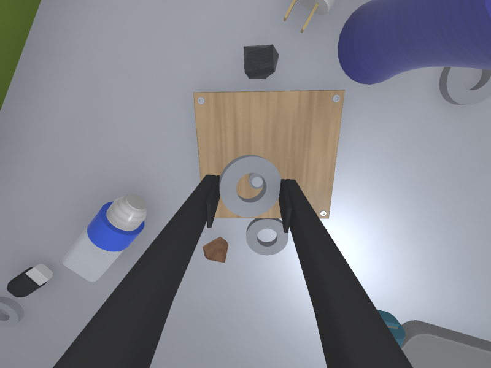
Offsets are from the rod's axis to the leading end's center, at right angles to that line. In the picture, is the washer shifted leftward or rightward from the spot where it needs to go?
It's shifted leftward.

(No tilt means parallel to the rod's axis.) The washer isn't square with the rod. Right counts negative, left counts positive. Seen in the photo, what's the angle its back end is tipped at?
-15°

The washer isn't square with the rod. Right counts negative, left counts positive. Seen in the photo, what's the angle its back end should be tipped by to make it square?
15°
